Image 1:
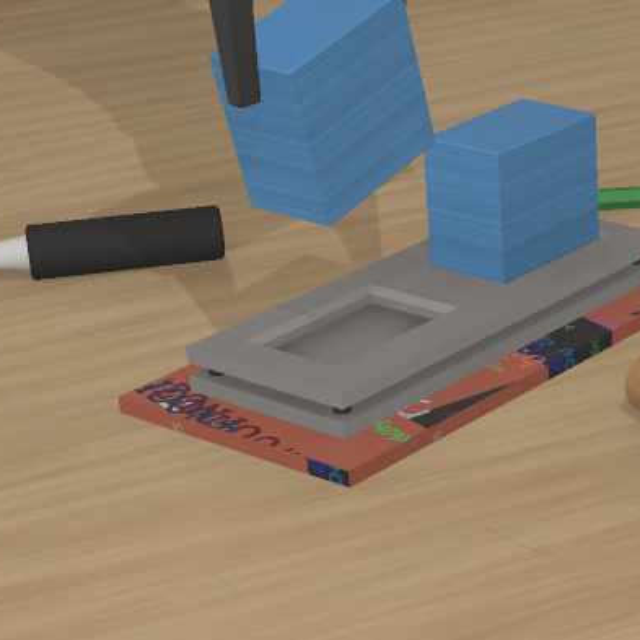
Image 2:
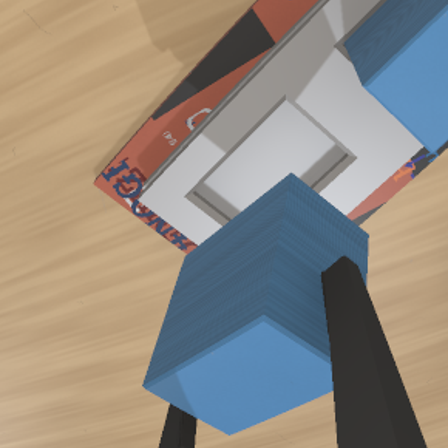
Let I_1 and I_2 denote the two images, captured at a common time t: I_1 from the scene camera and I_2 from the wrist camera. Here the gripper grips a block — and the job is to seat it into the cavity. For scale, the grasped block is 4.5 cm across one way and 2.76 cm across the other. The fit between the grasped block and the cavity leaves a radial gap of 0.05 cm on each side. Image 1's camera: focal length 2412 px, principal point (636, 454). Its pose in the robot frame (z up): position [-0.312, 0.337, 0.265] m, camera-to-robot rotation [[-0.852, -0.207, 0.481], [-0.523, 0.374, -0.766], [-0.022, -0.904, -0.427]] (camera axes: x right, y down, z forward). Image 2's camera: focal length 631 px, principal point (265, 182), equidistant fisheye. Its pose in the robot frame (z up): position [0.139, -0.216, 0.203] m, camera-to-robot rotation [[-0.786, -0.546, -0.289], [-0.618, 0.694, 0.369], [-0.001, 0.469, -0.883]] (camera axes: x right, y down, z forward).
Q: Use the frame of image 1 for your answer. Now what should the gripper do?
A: Swing the block's back end 8.7 degrees right and 11.1 degrees away from the camera, pivoting on its leading end. Shift the block 0.8 mm left and 1.4 mm towards the camera. Then guide it straight in.
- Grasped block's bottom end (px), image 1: (345, 176)
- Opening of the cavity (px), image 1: (353, 323)
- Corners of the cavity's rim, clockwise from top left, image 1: (256, 339), (370, 287), (447, 308), (334, 362)
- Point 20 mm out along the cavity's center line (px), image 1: (348, 254)
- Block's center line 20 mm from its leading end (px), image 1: (328, 110)
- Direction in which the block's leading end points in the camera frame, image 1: [0.15, 0.79, 0.60]
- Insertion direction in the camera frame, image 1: [0.02, 0.90, 0.43]
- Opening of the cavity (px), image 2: (269, 177)
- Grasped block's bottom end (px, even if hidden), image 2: (273, 244)
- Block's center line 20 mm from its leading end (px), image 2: (261, 299)
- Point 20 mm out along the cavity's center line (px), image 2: (269, 208)
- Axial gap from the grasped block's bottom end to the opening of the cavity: 41.8 mm
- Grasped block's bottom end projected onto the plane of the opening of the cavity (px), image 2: (272, 173)
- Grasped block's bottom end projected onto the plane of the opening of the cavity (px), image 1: (356, 321)
